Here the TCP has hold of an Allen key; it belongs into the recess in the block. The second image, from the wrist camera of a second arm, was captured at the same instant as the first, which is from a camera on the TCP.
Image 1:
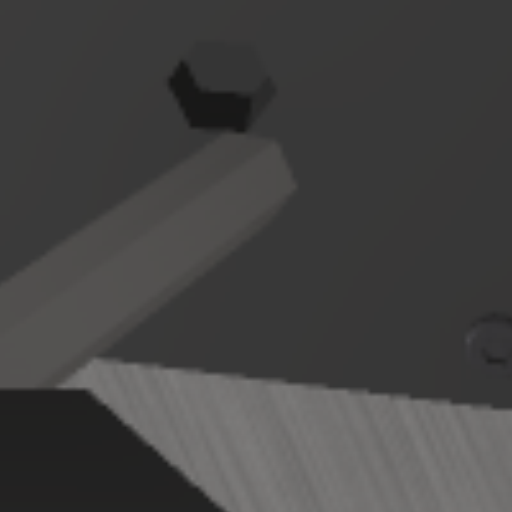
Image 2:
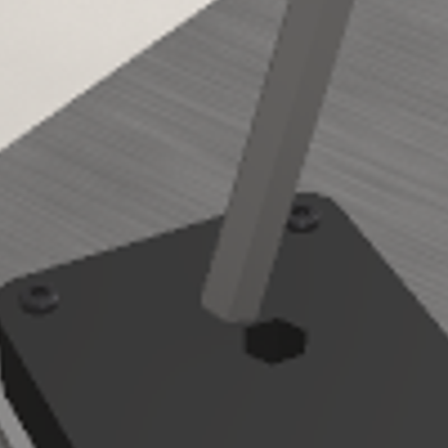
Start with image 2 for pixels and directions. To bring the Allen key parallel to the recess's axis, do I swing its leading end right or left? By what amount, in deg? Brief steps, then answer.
Leading end at (228, 307)
30 mm back along its center line: (295, 85)
If it were straight, that would be at (212, 93)
The difference has a component of 83.7 px right
At about 9.13 px/mm, that's 83.7 / 9.13 = 9.2 mm
Its back end leans asin(9.2 / 30) = 18° that way, so its leading end points left
Answer: Right, 18 degrees
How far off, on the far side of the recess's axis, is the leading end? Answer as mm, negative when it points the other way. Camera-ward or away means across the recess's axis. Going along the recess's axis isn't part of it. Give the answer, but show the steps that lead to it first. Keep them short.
Image 2: leading end at (228, 307), recess at (274, 341)
Image 1: leading end at (251, 174), recess at (221, 86)
Let g be the gap along the axis, d the offset away from image 2's camera, and s the offset to the right in image 2
s ≈ -5.0 mm
In image 2 it looks 4.0 mm out along the axis: 0.76 g + 0.65 d + 0.01 s = 4.0
In image 1 it looks 6.0 mm out along the axis: 0.33 g + 0.91 d - 0.24 s = 6.0
Solving: g = 1.2 mm, d = 4.8 mm
Answer: 4.8
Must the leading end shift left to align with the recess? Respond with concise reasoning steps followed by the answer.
Leading end at (228, 307), recess at (274, 341)
Gap along the axis ≈ 1.2 mm
Pushed straight in, it lands at (228, 315)
Its miss has a component of 43.6 px left
Scale that way ≈ 8.79 px/mm
Offset = 43.6 / 8.79 = 5.0 mm
Answer: No
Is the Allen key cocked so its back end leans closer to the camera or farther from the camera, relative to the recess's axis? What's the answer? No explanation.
Farther
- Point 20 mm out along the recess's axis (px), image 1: (200, 181)
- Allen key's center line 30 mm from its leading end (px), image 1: (78, 300)
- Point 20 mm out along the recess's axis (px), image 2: (265, 199)
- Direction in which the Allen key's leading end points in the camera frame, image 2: [-0.20, 0.89, 0.40]
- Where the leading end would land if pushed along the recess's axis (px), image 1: (252, 169)
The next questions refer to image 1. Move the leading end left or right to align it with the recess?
Left
